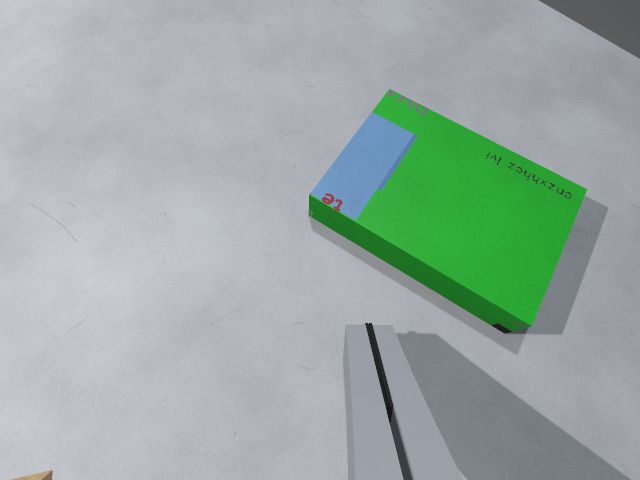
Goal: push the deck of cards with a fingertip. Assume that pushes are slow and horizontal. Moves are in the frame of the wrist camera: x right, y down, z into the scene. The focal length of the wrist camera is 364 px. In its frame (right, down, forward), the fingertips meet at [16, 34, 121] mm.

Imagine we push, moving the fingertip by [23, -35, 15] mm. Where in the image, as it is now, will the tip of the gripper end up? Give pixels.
[421, 237]

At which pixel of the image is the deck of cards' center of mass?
[443, 202]

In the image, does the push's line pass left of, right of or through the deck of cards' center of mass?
Through it

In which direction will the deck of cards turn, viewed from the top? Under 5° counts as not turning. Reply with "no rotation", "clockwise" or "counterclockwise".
no rotation
